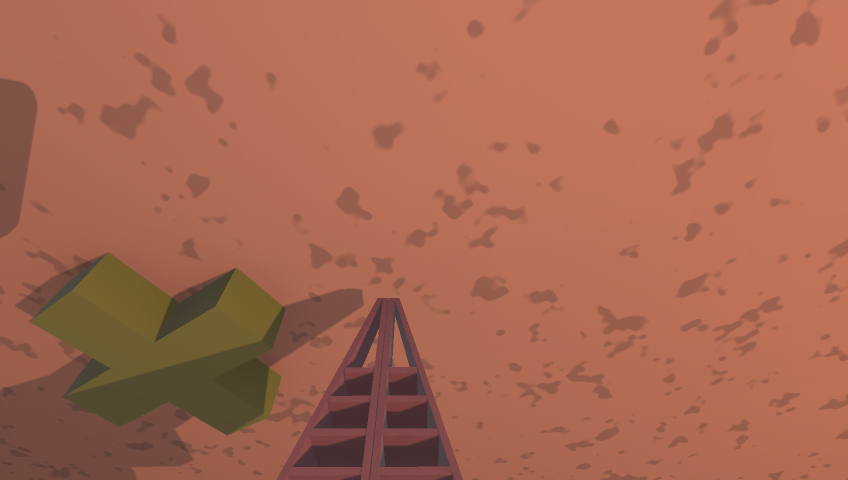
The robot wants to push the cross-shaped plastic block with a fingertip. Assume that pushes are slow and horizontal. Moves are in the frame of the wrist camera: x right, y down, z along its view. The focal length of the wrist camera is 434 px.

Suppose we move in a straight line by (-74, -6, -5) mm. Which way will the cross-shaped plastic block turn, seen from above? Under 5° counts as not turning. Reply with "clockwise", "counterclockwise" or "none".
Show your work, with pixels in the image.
The push goes from (389, 307) to (125, 288).
In the image, it goes mostly left.
The center of mass is at (173, 353). Projected to the push's height, it's at (169, 360).
The push's line passes above the center of mass.
Pushing left, above the center of mass, turns it counterclockwise.
Answer: counterclockwise

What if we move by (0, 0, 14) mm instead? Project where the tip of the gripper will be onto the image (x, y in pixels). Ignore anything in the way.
(392, 300)
